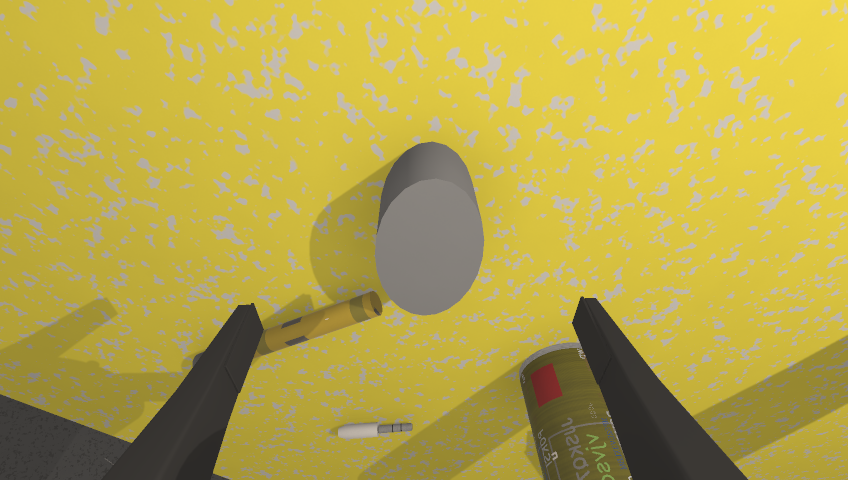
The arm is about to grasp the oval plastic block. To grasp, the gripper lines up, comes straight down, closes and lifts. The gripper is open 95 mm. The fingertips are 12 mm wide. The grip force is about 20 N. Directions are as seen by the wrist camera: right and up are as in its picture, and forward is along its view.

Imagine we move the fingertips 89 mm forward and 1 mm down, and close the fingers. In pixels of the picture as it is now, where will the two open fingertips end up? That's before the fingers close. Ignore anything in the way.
(329, 286) and (510, 282)

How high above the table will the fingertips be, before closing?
31 mm

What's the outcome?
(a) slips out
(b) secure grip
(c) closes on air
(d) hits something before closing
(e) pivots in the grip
b

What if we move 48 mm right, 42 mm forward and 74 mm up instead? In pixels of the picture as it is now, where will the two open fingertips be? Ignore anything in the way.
(421, 113) and (655, 110)

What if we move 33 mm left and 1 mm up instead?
(150, 313) and (468, 306)

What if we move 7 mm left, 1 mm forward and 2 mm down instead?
(236, 323) and (552, 317)

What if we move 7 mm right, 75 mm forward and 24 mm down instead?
(337, 336) and (531, 332)

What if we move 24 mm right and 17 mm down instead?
(340, 374) and (656, 367)

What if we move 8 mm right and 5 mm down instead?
(285, 332) and (602, 326)

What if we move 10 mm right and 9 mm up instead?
(293, 286) and (610, 280)

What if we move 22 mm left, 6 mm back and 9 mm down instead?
(172, 351) and (506, 343)
